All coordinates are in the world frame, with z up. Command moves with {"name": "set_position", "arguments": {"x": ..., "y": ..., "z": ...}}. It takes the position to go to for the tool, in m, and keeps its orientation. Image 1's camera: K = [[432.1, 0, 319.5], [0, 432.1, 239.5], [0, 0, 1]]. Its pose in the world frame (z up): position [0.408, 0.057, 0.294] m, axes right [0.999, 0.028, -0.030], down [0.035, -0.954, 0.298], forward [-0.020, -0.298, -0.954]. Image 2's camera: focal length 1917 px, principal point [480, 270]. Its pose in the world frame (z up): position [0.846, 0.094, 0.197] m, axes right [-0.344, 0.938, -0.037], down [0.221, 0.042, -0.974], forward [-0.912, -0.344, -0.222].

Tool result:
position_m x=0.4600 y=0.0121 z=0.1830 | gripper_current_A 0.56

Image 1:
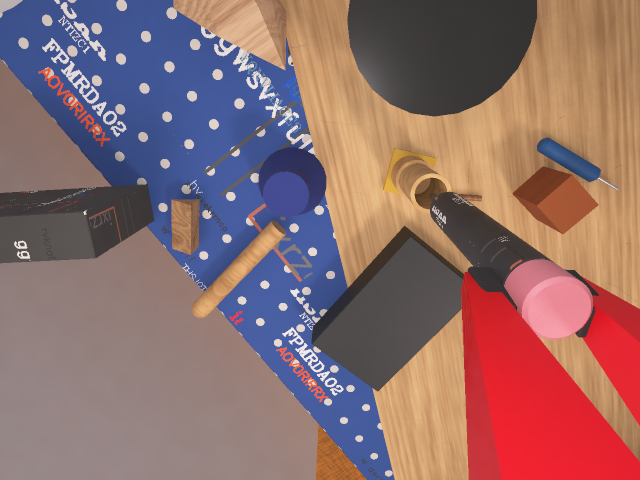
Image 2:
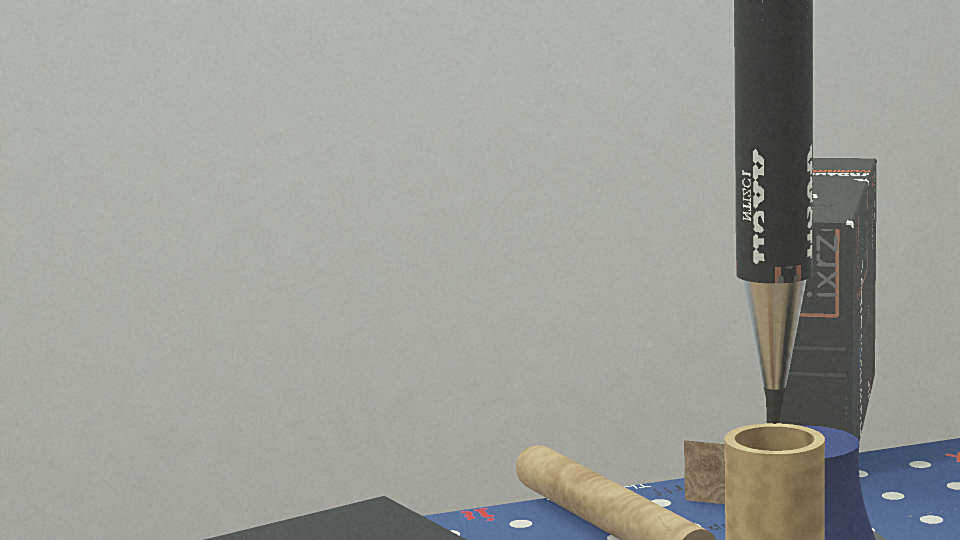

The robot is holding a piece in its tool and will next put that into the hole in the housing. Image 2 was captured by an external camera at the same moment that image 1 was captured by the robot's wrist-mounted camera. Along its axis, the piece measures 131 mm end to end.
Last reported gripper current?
0.56 A
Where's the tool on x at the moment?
0.4600 m
